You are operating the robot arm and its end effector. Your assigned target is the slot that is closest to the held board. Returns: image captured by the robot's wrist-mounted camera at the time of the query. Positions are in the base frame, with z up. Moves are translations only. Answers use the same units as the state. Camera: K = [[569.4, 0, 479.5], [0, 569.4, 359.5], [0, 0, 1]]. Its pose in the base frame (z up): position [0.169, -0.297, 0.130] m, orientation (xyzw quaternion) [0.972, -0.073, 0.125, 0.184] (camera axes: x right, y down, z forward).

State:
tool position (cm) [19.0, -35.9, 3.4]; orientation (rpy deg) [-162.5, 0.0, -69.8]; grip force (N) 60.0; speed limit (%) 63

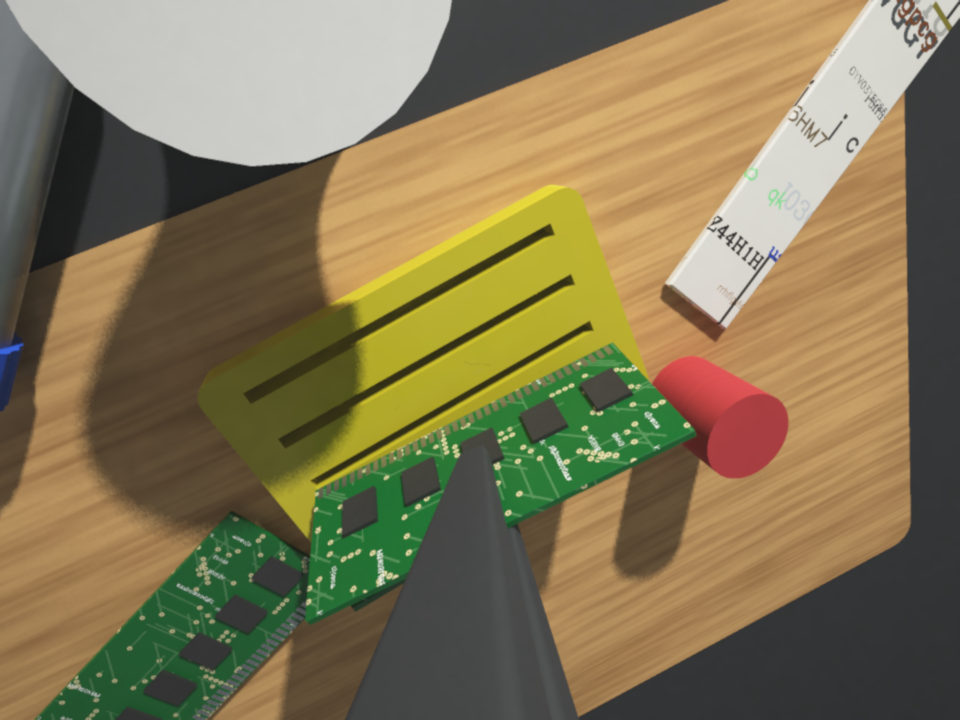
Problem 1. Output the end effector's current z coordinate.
3.4 cm
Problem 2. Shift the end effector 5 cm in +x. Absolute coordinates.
[24.0, -35.9, 3.4]
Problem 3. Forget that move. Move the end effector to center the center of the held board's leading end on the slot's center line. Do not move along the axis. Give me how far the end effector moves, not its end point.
[0.0, 0.0, 0.0]
